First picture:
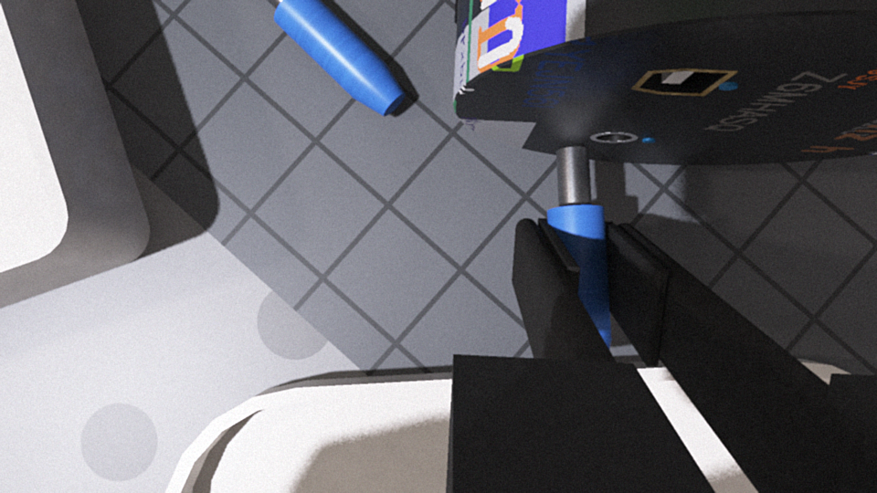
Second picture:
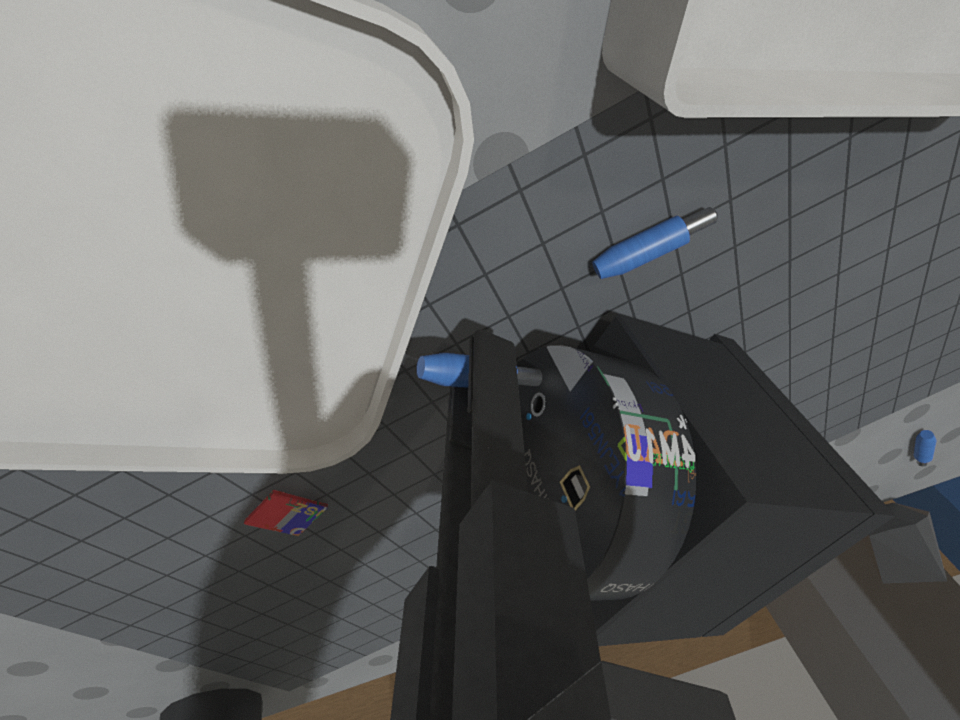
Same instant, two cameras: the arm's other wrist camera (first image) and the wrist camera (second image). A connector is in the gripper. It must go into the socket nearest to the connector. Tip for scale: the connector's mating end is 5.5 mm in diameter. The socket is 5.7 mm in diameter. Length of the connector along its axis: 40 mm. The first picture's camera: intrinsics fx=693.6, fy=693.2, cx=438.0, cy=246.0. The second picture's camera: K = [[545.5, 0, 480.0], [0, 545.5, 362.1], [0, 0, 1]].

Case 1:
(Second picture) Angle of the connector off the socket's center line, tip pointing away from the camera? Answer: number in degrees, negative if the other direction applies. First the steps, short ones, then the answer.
Tip at (539, 377)
30 mm back along its center line: (453, 370)
If it were straight, that would be at (455, 360)
The difference has a component of 0.7 px further from the camera
At about 1.5 px/mm, that's 0.7 / 1.5 = 0.5 mm
Its tail end leans asin(0.5 / 30) = 1° that way, so its tip points nearer to the camera
Answer: -1
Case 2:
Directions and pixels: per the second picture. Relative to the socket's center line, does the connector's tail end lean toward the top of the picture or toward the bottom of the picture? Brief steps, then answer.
Tip at (539, 377)
30 mm back along its center line: (453, 370)
If it were straight, that would be at (455, 360)
The difference has a component of 9.6 px toward the bottom of the picture
At about 3.45 px/mm, that's 9.6 / 3.45 = 2.8 mm
Its tail end leans asin(2.8 / 30) = 5° that way, so its tip points toward the top of the picture
Answer: Down
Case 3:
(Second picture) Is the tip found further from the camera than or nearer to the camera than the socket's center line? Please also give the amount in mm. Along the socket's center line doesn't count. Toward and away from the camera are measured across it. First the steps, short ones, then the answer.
The second picture: tip at (539, 377), socket at (538, 404)
The first picture: tip at (572, 145), socket at (613, 137)
Let g be the gap along the axis, d the offset away from the second picture's camera, and s the offset downward in the second picture
s ≈ -8.3 mm
In the second picture it looks 1.0 mm out along the axis: 0.82 g + 0.57 d + 0.02 s = 1.0
In the first picture it looks 1.4 mm out along the axis: 0.98 g + 0.19 d - 0.09 s = 1.4
Solving: g = 0.4 mm, d = 1.5 mm
Answer: 1.5 mm further
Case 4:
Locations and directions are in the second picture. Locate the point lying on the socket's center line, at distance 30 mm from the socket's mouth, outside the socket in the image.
(453, 389)
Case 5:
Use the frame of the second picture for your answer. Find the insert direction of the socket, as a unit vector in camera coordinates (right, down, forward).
[0.86, 0.18, 0.47]
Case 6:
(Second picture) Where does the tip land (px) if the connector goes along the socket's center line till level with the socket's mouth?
(540, 377)
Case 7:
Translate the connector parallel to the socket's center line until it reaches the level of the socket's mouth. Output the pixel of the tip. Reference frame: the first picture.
(572, 143)
